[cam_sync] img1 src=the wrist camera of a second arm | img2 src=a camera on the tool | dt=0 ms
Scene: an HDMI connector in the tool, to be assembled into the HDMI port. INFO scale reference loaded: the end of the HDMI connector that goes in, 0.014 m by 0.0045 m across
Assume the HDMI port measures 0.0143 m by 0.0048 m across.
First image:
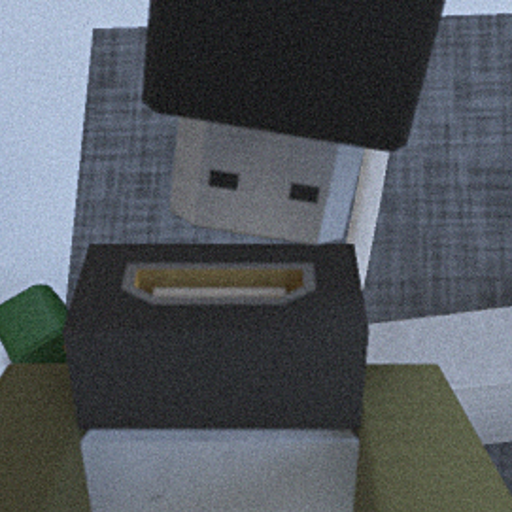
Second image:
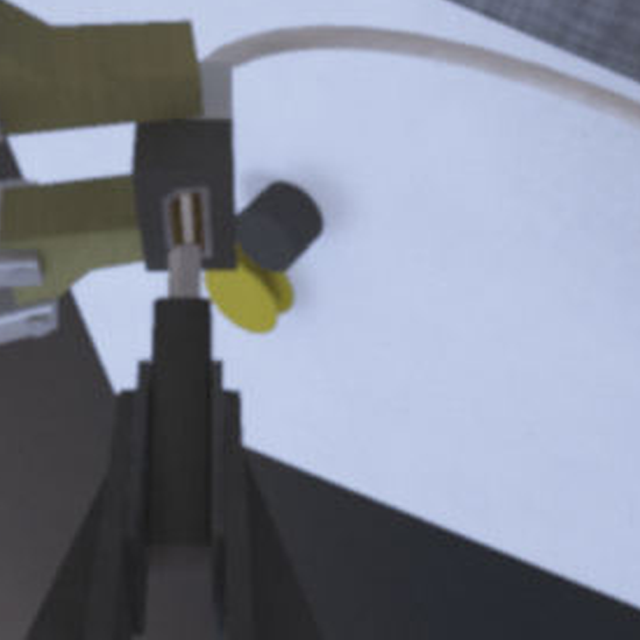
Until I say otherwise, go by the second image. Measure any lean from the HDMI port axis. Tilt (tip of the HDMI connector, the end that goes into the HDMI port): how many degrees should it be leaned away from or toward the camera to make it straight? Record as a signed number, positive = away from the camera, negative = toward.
9°
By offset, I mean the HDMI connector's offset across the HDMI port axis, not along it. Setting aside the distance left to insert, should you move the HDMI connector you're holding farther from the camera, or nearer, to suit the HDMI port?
Nearer
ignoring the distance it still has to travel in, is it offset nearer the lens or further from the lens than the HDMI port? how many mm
further from the lens, 3.2 mm
